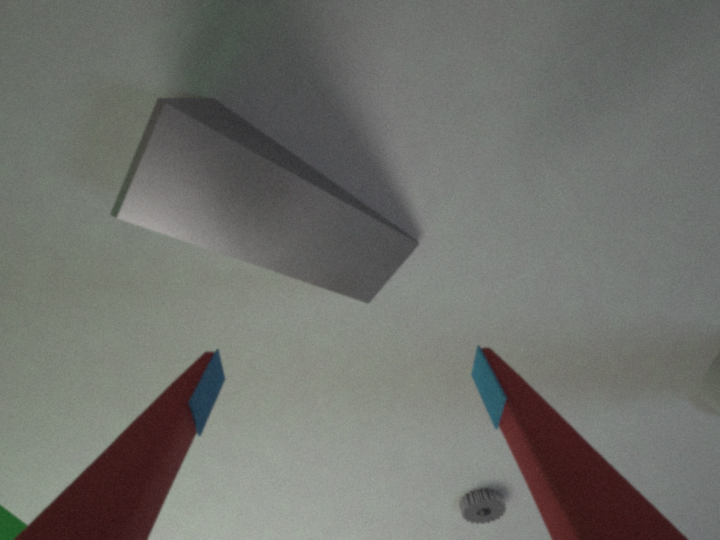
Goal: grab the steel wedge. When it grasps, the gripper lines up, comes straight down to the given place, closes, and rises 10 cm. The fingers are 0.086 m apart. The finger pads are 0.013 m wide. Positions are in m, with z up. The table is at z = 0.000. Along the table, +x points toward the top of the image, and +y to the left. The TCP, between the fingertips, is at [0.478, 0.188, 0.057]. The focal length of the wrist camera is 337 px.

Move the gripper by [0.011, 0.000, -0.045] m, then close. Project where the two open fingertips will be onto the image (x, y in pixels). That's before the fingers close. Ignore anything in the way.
[251, 272] and [444, 271]

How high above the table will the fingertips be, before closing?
0.012 m

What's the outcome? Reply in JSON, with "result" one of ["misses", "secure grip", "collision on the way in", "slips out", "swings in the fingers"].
{"result": "slips out"}

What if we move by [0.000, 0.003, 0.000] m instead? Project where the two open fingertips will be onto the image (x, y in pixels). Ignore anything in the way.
[213, 364] and [465, 360]

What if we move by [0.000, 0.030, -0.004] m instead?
[139, 358] and [387, 354]

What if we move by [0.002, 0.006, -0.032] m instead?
[233, 306] and [436, 304]

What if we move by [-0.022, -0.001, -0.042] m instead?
[262, 337] and [440, 334]
